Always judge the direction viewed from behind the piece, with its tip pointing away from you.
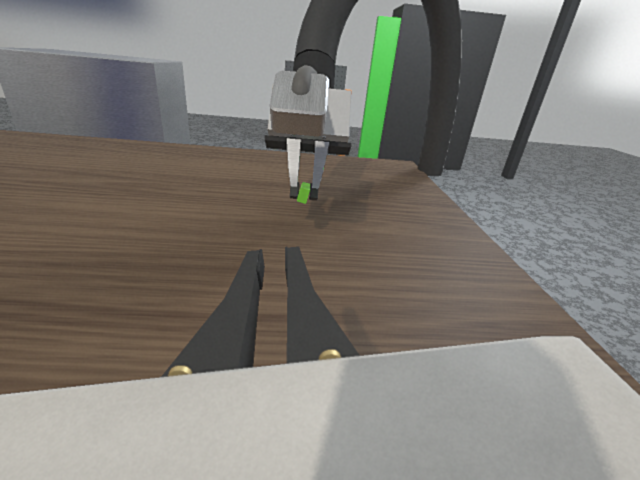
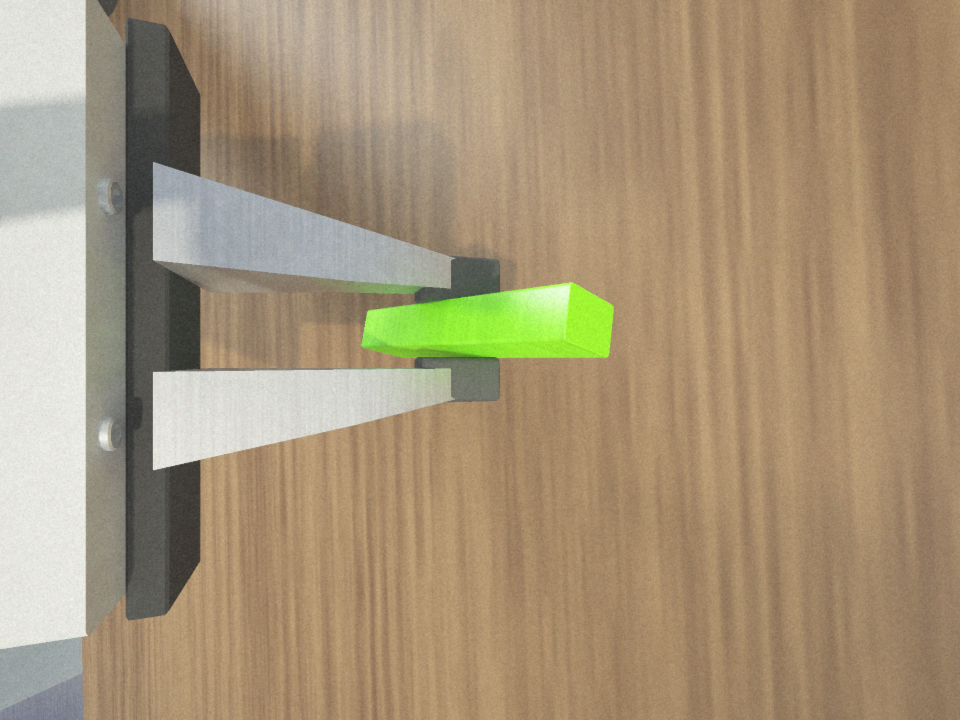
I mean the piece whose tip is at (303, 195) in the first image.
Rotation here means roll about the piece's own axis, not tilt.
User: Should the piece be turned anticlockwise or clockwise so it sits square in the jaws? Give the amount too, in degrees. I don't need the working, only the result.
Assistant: 11 degrees clockwise
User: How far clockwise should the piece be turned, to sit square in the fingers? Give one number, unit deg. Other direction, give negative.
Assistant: 11
